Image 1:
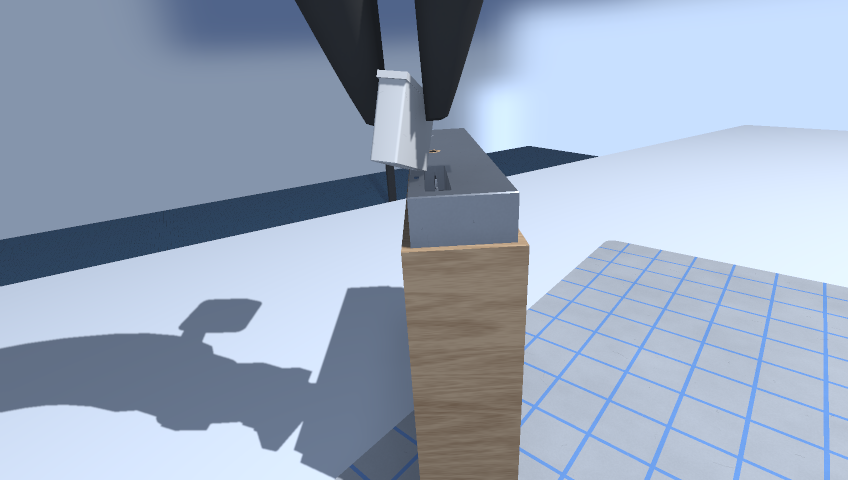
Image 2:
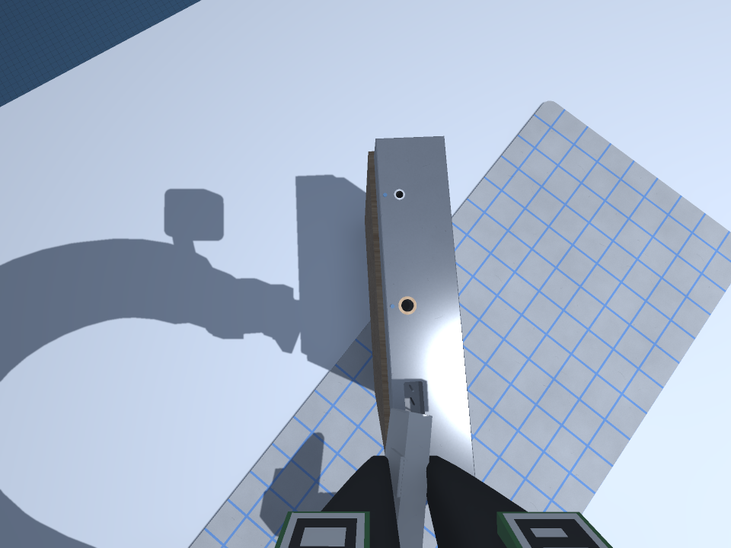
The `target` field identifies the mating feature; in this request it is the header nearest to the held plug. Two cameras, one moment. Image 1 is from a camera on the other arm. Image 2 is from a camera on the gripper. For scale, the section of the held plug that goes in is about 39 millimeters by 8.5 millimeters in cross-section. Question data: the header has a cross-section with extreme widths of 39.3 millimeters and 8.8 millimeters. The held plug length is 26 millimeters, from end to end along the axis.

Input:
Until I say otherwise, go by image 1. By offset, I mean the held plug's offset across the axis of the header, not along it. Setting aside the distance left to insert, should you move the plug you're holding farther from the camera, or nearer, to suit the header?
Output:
Farther
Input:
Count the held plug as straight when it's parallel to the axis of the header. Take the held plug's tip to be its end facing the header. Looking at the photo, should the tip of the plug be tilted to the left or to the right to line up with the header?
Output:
To the right.
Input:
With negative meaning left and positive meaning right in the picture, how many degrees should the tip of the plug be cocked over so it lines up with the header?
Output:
11°
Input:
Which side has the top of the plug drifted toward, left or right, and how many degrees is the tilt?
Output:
Right, 11°
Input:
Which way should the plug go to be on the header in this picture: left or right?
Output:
right
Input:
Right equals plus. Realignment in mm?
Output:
11.8 mm
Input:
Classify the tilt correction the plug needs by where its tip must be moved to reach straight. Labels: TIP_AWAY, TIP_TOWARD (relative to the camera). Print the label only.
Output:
TIP_AWAY
